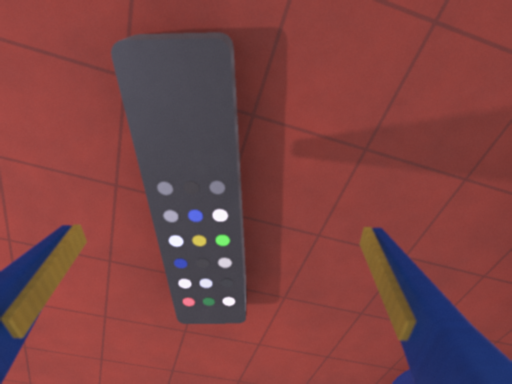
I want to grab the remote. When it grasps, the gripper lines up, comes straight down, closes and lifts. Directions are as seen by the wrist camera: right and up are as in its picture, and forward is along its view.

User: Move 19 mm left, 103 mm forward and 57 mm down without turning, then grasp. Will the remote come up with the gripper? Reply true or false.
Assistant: true
